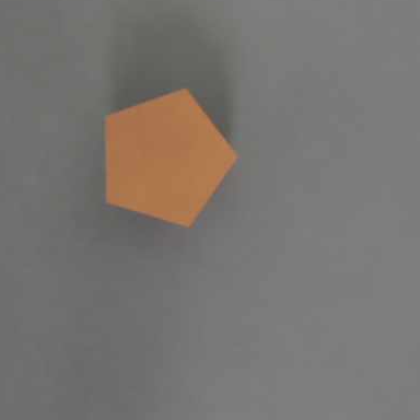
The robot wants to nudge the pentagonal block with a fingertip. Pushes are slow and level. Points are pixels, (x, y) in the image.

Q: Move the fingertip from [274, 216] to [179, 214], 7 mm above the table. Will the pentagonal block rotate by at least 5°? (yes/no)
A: yes

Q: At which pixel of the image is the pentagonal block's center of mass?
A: [165, 158]
